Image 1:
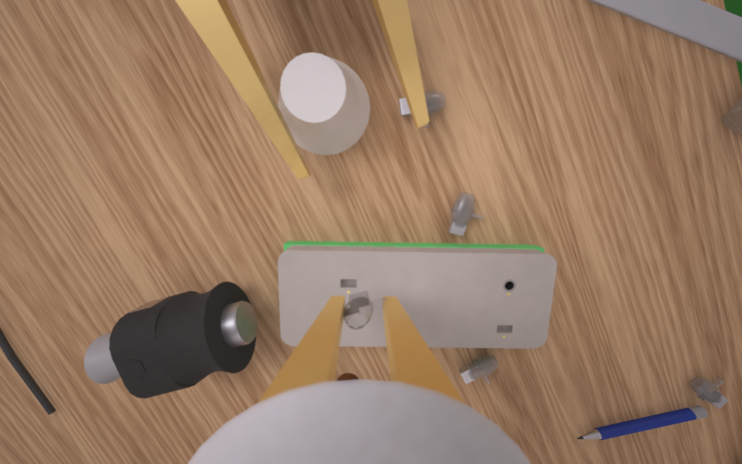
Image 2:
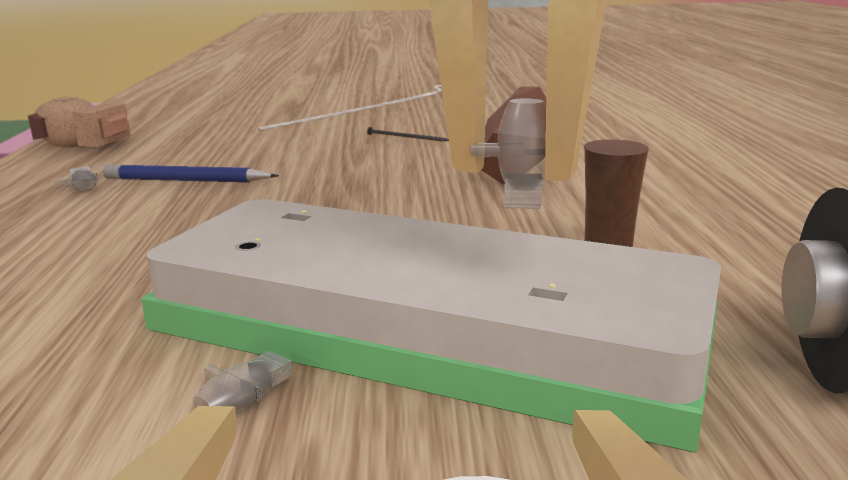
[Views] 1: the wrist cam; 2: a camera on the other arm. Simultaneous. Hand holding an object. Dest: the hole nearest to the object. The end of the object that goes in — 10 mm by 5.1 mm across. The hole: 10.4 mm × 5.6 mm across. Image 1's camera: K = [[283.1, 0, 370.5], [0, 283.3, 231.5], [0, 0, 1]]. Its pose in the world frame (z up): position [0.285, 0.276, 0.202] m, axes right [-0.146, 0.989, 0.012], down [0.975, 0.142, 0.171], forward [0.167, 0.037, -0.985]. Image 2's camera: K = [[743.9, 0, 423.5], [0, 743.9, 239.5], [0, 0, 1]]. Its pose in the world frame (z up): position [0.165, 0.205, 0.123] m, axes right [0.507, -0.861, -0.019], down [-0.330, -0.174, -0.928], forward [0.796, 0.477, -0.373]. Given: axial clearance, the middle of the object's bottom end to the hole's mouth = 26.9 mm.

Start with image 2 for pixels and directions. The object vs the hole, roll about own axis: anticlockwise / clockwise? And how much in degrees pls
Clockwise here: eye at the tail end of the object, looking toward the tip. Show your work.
Across its tip, its midline runs from (505, 205) to (539, 206)
Matched to the hole, that would run from (505, 203) to (539, 207)
So it's rolled about 18° anticlockwise
Answer: Anticlockwise, 18°
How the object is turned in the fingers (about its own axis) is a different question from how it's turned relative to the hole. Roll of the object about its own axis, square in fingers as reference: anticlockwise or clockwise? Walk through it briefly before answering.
Across its tip, its midline runs from (505, 205) to (539, 206)
Square in the fingers, that would run from (505, 203) to (539, 207)
So it's rolled about 18° anticlockwise
Answer: Anticlockwise
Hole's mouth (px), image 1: (348, 283)
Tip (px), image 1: (359, 296)
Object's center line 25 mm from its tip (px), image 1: (357, 318)
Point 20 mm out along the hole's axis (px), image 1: (346, 295)
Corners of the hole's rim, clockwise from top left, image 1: (340, 279), (356, 279), (356, 287), (340, 287)
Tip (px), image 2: (522, 205)
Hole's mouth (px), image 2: (547, 294)
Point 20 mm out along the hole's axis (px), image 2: (550, 229)
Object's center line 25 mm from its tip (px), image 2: (526, 116)
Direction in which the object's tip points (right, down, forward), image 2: [0.01, 0.93, 0.37]
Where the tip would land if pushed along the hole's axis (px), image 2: (519, 293)
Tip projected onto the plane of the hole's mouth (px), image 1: (360, 280)
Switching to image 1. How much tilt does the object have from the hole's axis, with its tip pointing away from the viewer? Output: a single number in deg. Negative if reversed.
0
